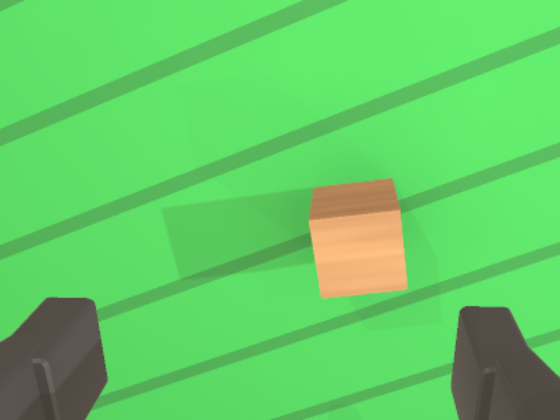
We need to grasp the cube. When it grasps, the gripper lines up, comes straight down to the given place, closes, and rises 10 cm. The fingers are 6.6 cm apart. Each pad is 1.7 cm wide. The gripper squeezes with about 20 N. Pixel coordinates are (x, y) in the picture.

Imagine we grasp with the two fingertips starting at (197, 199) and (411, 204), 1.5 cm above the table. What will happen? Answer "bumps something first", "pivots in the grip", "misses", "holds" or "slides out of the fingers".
holds
